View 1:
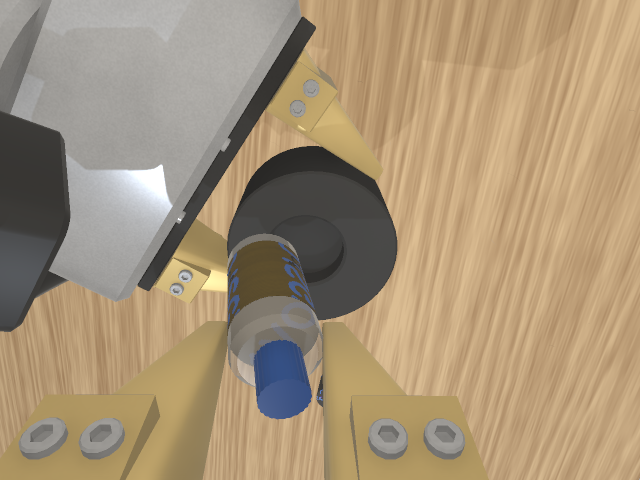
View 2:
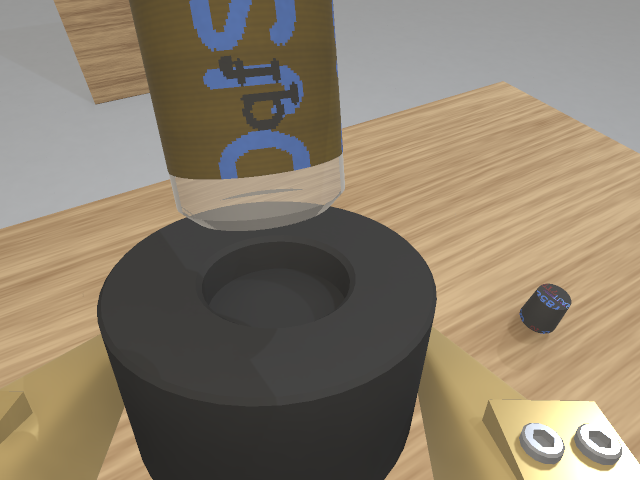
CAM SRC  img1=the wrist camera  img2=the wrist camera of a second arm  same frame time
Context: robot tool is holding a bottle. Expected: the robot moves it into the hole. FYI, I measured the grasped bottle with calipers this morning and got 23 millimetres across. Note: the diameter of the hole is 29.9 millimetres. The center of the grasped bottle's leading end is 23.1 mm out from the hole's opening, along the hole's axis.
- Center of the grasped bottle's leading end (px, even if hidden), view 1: (263, 262)
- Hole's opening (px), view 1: (305, 252)
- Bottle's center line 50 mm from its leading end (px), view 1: (280, 372)
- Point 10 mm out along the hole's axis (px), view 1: (305, 265)
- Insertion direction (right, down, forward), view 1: [-0.01, -0.46, 0.89]
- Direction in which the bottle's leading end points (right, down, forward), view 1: [-0.20, -0.45, 0.87]
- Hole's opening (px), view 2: (276, 274)
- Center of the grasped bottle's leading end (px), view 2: (264, 206)
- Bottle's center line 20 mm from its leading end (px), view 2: (241, 51)
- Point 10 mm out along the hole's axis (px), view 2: (275, 231)
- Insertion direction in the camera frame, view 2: [-0.02, 0.86, 0.50]
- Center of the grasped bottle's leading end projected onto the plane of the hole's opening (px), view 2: (270, 330)
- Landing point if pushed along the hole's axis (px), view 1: (269, 231)

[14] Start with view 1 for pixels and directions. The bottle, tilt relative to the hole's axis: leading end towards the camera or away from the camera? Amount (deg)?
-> Away, 2°

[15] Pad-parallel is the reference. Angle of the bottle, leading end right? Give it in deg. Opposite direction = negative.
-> -11

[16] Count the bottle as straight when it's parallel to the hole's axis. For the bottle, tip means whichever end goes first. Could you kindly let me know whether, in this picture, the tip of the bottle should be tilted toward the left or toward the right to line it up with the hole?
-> The tip should be tilted toward the right.

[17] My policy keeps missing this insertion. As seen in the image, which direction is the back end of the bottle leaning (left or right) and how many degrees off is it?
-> Right, 11 degrees

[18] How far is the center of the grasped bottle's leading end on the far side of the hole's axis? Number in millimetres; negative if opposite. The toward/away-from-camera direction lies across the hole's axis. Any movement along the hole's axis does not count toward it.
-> -7.3

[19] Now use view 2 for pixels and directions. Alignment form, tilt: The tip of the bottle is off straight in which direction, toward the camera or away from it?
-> The tip is off straight by 9° toward the camera.

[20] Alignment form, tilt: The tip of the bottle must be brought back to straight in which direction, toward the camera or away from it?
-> The tip must be brought back 9° away from the camera.
